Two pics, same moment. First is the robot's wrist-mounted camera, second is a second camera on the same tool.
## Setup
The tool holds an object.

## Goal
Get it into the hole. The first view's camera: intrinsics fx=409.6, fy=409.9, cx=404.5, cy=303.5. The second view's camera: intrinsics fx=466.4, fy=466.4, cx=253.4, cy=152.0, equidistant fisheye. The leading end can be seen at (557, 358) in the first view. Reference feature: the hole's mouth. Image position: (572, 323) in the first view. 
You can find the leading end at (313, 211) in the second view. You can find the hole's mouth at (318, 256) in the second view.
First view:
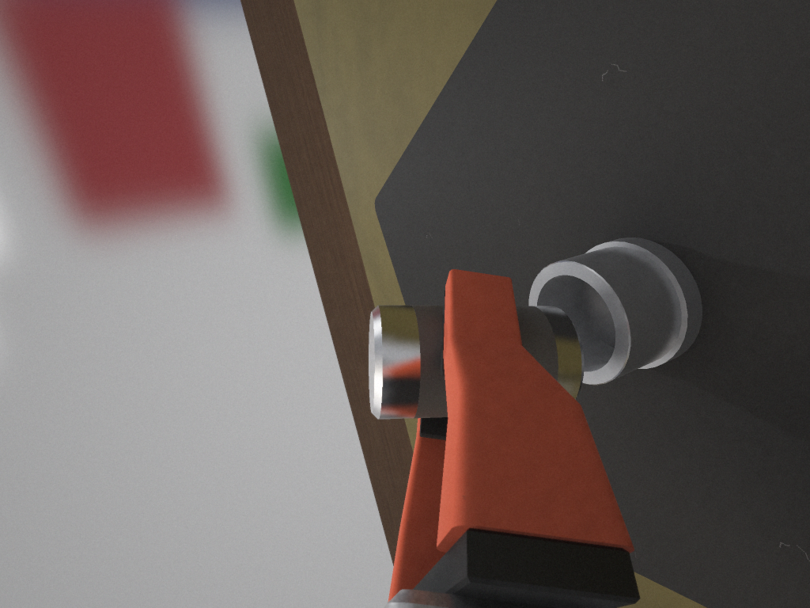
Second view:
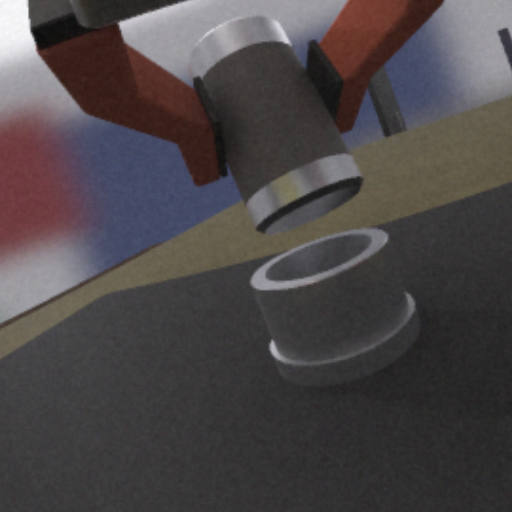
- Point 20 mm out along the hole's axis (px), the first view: (529, 339)
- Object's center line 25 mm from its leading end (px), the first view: (486, 359)
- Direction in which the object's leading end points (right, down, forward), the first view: [0.99, 0.01, 0.14]
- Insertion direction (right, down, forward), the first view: [0.89, -0.25, 0.37]
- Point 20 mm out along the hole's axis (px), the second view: (297, 199)
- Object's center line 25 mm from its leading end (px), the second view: (279, 140)
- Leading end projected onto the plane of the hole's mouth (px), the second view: (330, 261)
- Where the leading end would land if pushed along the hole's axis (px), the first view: (592, 344)
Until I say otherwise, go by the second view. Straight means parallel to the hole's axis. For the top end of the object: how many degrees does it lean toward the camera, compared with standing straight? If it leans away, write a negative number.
-20°
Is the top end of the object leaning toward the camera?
No
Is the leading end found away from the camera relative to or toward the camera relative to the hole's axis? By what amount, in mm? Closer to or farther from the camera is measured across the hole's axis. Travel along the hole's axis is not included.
10 mm toward
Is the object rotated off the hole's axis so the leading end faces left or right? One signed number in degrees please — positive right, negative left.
+6
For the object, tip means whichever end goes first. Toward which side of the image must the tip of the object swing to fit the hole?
Left
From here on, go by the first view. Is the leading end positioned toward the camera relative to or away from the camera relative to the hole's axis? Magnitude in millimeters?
5 mm toward
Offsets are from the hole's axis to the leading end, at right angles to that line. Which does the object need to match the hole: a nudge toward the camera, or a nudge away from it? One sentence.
It needs a nudge away from the camera.
